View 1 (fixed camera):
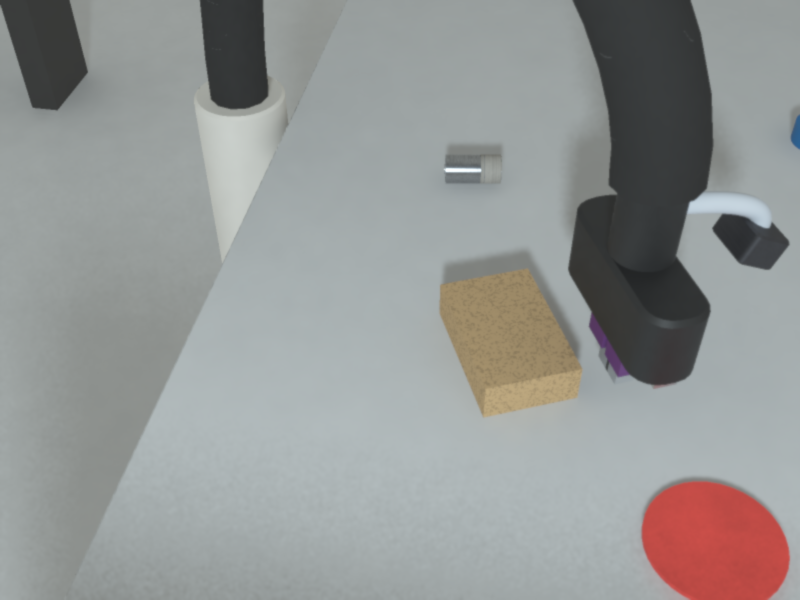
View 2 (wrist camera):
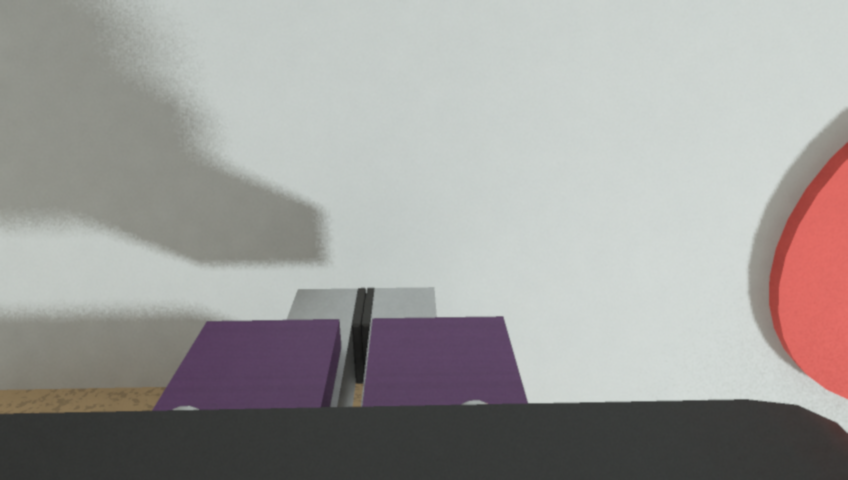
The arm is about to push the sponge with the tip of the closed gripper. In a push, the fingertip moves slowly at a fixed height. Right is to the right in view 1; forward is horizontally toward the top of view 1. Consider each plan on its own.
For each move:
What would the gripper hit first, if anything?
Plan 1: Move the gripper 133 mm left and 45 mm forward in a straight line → The sponge
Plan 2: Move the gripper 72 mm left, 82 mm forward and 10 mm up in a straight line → The sponge
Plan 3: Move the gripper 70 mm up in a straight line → Nothing
